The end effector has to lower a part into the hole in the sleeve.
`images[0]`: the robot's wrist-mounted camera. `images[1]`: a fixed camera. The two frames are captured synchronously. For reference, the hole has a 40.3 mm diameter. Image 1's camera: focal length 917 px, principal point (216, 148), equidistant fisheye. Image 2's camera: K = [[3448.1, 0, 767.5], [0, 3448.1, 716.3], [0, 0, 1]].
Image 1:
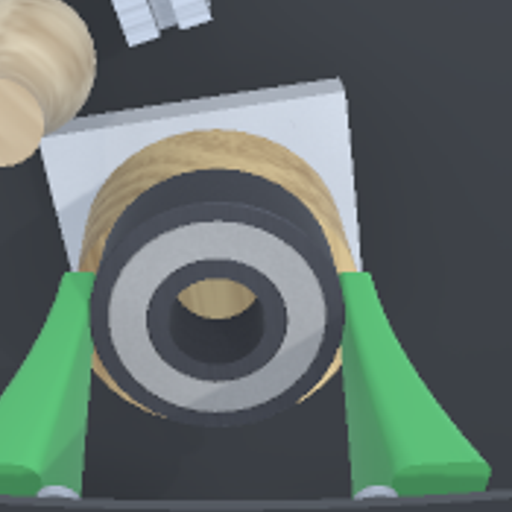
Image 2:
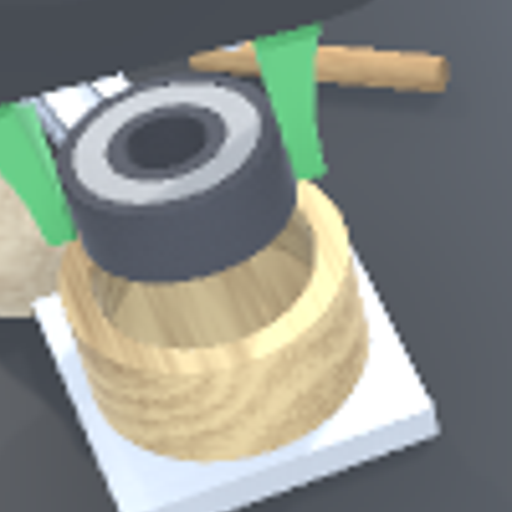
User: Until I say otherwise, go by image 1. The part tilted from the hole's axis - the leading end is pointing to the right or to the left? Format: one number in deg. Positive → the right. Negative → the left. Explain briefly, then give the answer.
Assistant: Leading end at (216, 279)
10 mm back along its center line: (216, 306)
If it were straight, that would be at (219, 312)
The difference has a component of 1.7 px to the left
At about 6.22 px/mm, that's 1.7 / 6.22 = 0.3 mm
Its rear end leans asin(0.3 / 10) = 2° that way, so its leading end points to the right
=> 2

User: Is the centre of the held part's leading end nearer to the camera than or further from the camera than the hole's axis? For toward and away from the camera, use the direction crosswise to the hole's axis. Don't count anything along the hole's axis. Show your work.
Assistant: Image 1: leading end at (216, 279), hole at (217, 316)
Image 2: leading end at (188, 210), hole at (203, 263)
Let g be the gap along the axis, d the offset away from image 1's camera, and s the offset to the right in image 1
s ≈ 0.3 mm
In image 1 it looks -6.3 mm out along the axis: 0.58 g + 0.82 d = -6.3
In image 2 it looks 9.8 mm out along the axis: 0.71 g - 0.7 d + 0.01 s = 9.8
Solving: g = 3.7 mm, d = -10.3 mm
=> nearer

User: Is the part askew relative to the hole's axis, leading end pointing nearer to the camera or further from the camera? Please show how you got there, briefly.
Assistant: Leading end at (216, 279)
10 mm back along its center line: (216, 306)
If it were straight, that would be at (219, 312)
The difference has a component of 6.5 px nearer to the camera
At about 5.09 px/mm, that's 6.5 / 5.09 = 1.3 mm
Its rear end leans asin(1.3 / 10) = 7° that way, so its leading end points further from the camera
=> further
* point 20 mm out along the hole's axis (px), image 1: (222, 387)
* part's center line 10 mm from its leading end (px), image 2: (174, 167)
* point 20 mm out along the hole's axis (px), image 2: (180, 184)
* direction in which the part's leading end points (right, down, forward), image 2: [0.13, 0.67, 0.73]
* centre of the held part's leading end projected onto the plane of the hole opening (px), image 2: (192, 224)
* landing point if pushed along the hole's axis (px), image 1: (216, 268)

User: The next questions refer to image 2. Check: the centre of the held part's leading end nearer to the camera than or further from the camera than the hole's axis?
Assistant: further

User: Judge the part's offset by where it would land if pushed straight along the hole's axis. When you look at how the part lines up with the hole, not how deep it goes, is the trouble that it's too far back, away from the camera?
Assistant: Yes
